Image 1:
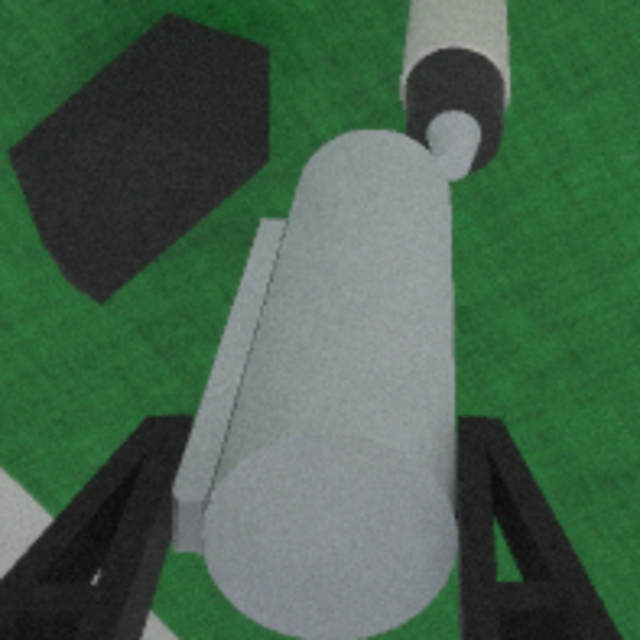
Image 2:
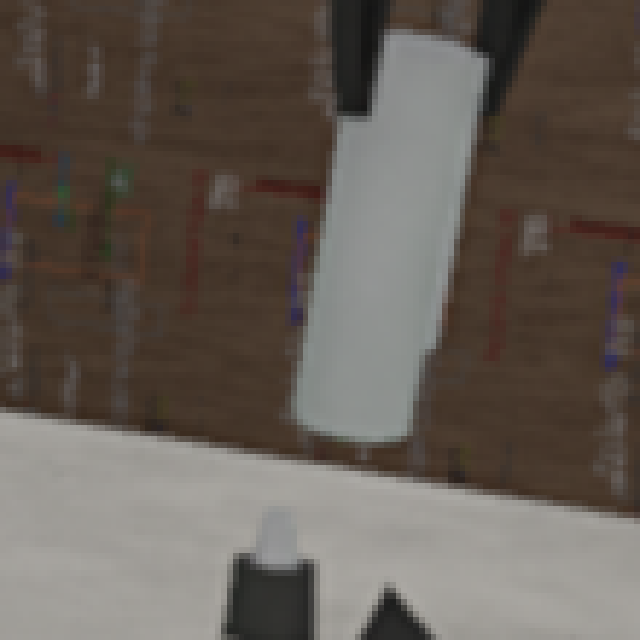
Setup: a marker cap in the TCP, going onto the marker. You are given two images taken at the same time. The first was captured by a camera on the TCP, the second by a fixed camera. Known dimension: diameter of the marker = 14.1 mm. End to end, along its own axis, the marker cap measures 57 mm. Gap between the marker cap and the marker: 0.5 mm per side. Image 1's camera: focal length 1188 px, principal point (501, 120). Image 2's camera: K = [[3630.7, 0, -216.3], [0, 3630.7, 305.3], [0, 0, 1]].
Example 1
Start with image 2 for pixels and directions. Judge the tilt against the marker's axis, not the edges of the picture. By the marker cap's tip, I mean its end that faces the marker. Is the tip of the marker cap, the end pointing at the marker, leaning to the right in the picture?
No
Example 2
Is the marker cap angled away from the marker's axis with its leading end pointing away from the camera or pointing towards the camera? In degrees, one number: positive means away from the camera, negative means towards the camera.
+8
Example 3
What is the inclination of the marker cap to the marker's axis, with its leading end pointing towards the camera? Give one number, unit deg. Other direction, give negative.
-8
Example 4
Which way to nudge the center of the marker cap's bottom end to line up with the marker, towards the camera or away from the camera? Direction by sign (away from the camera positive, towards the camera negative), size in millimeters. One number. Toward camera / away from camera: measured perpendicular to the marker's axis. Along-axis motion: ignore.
-2.4
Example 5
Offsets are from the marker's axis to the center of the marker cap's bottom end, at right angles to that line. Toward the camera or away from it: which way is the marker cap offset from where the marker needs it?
Away
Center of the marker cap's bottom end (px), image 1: (374, 199)
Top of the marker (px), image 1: (453, 165)
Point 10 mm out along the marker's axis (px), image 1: (451, 209)
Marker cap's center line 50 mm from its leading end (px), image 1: (338, 476)
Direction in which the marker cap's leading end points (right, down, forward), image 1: [-0.05, -0.34, 0.94]
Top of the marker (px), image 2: (279, 510)
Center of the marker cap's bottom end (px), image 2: (350, 421)
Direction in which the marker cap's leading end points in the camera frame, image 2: [-0.11, 0.94, 0.31]
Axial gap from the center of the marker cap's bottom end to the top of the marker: 13.8 mm
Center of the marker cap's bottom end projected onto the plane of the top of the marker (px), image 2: (342, 513)
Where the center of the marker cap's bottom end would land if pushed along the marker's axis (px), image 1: (382, 138)
